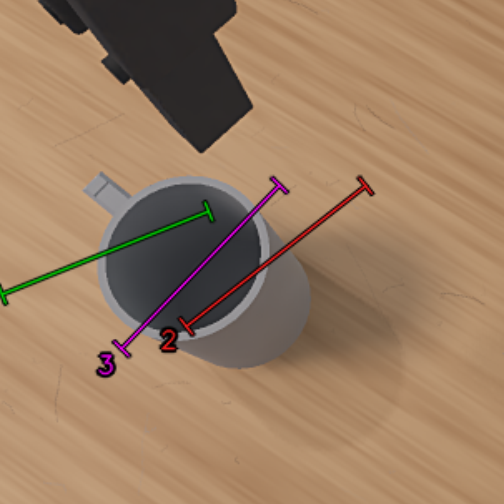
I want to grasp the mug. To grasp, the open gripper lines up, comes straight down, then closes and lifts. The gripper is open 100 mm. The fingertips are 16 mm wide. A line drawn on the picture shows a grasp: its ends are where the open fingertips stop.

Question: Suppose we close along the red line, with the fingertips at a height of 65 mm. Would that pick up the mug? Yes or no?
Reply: No
